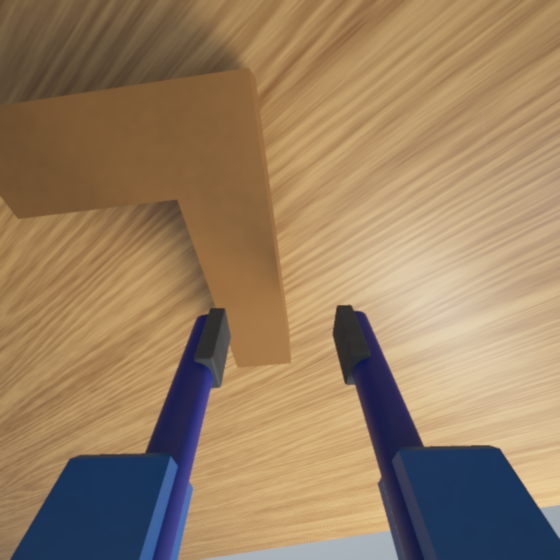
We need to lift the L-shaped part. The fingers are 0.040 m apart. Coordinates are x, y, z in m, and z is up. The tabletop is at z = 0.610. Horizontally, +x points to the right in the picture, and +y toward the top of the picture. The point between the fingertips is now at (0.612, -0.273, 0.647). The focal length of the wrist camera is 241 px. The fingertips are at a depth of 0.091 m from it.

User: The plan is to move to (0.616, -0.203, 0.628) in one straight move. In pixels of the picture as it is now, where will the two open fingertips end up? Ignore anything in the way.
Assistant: (221, 90) and (367, 86)

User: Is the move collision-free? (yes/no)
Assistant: no

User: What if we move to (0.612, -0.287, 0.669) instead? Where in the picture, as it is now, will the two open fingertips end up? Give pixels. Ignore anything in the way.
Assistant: (222, 400) and (341, 397)
